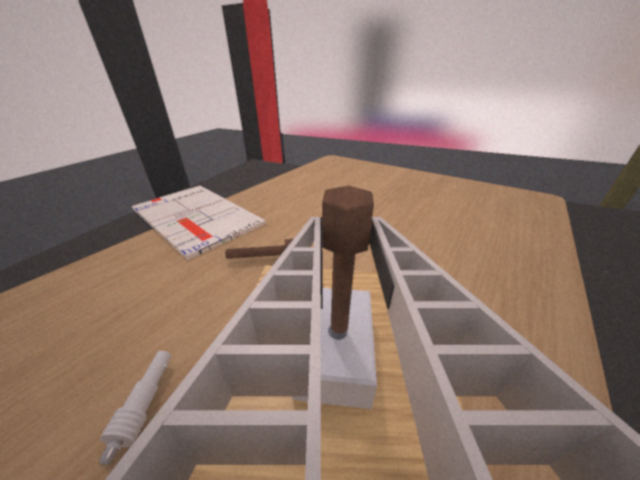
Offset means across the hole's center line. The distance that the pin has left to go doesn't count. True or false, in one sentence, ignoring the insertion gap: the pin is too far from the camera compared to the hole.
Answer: False, it is not too far from the camera.
